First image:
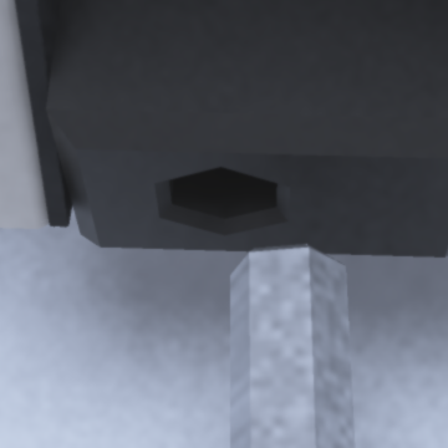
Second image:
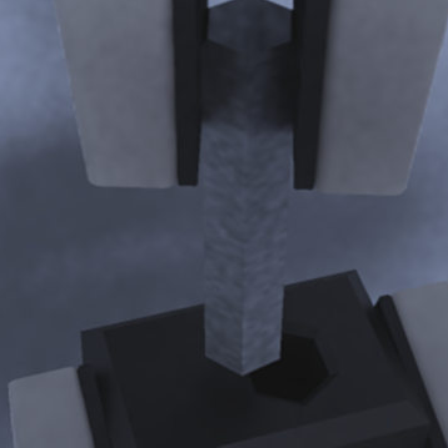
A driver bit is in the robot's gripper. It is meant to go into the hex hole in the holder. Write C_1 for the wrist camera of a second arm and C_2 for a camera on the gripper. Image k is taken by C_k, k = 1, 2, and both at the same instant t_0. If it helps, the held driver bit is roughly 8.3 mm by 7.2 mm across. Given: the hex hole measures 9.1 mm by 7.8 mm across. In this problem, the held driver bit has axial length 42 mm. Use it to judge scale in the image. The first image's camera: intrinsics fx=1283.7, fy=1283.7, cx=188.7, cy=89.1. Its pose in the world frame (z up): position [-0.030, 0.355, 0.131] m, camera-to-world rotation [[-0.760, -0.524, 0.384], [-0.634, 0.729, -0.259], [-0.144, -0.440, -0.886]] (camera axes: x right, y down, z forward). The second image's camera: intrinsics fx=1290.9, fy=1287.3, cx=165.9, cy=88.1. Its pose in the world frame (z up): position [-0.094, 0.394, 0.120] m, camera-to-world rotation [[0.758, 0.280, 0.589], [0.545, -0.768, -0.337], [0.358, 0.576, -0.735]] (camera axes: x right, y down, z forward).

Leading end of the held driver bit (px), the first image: (287, 264)
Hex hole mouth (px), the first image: (222, 202)
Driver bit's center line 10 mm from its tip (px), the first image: (290, 402)
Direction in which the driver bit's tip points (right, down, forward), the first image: [0.02, -0.85, 0.53]
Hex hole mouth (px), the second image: (286, 360)
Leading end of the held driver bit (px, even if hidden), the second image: (242, 342)
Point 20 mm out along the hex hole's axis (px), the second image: (301, 233)
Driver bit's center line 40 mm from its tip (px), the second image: (249, 42)
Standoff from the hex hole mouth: 4.6 mm
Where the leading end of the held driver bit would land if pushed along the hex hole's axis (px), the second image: (240, 368)
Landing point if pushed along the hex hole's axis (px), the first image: (288, 206)
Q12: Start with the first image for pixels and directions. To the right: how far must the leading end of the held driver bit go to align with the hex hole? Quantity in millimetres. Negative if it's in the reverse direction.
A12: -4.8
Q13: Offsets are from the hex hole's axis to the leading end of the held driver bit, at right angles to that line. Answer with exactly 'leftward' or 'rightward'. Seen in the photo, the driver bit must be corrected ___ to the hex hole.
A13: leftward
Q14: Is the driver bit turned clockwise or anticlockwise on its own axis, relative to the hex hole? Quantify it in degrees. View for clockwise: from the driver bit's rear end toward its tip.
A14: Clockwise, 19.3°
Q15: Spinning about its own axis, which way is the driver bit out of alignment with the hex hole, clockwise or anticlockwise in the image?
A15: It's out clockwise.
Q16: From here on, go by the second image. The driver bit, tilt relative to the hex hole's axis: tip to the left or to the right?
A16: Right
